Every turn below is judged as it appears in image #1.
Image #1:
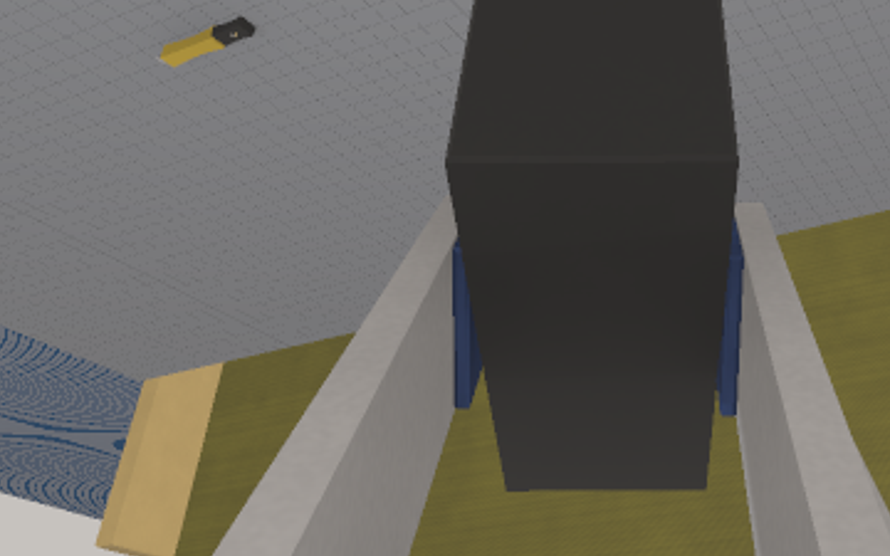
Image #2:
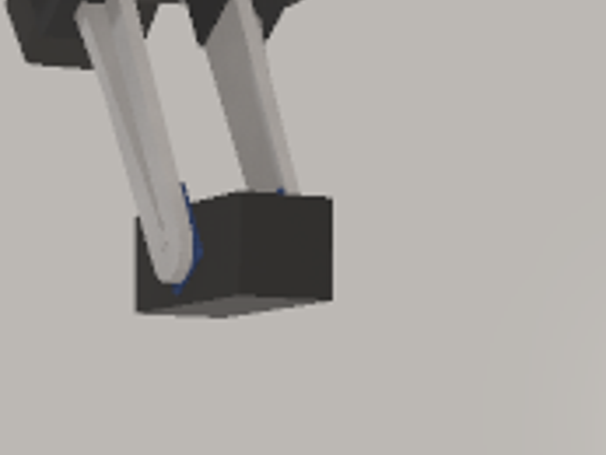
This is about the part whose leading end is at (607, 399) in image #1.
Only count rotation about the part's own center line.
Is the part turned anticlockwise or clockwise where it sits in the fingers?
anticlockwise
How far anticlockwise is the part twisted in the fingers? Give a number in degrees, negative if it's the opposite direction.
2
